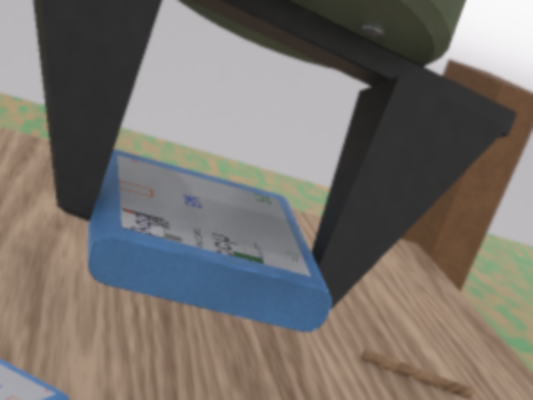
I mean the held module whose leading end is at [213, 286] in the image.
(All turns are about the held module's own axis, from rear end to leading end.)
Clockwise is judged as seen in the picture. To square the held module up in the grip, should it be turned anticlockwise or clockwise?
clockwise
